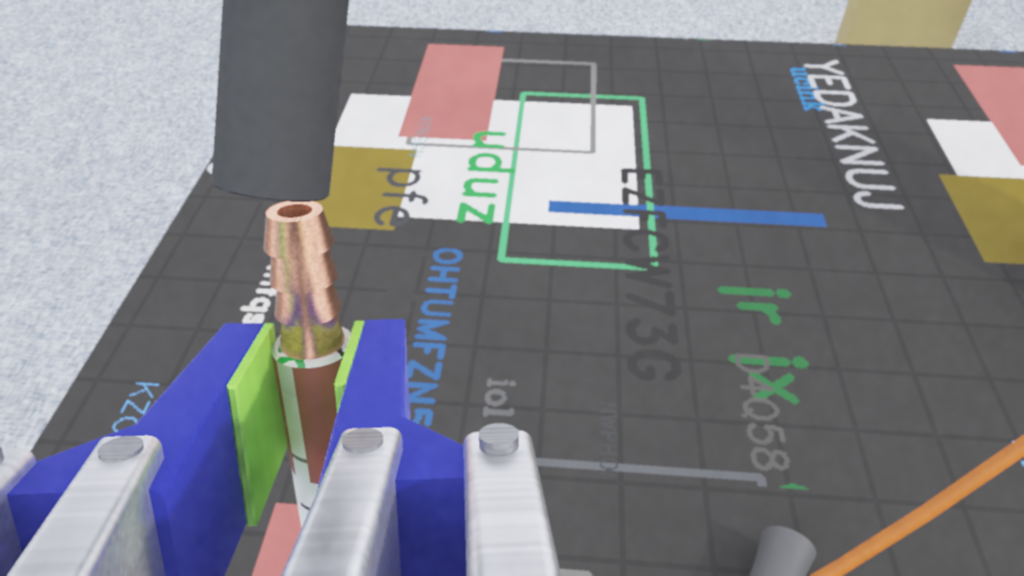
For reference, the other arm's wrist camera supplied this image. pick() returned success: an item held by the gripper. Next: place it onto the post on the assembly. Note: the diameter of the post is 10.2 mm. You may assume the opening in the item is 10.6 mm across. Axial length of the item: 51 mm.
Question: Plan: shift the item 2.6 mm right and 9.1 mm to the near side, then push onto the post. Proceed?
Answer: No. That move goes the wrong way. Tilt the item's back end 13 degrees left and 10 degrees to the near side, pivoting on its leading end. Shift the item 2.6 mm right and 9.1 mm to the far side. Then push it straight on.

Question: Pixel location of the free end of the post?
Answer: [294, 210]

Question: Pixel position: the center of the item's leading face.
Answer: [271, 189]

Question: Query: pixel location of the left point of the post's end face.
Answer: [266, 213]

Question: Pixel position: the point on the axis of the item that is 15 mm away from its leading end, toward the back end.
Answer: [281, 72]

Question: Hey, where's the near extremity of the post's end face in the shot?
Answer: [296, 221]

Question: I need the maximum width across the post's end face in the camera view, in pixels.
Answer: 56

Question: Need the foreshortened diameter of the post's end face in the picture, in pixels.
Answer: 21

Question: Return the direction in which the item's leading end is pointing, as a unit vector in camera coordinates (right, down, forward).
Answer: [-0.16, 0.95, 0.26]

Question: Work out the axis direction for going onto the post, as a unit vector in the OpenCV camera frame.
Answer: [-0.01, 0.87, 0.48]

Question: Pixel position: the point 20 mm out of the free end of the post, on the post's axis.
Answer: [275, 71]

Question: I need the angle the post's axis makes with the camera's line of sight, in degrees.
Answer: 68

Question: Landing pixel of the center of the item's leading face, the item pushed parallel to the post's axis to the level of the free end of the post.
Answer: [279, 238]

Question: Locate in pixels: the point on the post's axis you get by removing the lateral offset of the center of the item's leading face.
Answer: [288, 165]

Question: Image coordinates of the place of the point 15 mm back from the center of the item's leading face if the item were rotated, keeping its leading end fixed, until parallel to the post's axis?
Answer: [253, 73]
